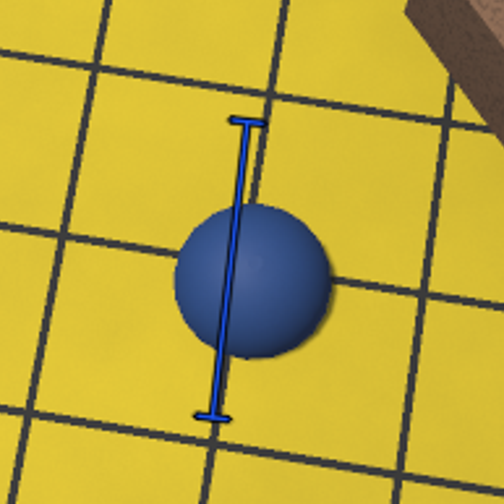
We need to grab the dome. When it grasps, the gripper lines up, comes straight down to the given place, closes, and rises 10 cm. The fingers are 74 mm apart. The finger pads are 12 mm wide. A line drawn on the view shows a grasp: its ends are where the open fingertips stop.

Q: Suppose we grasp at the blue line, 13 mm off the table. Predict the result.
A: It slips out of the fingers as they lift.
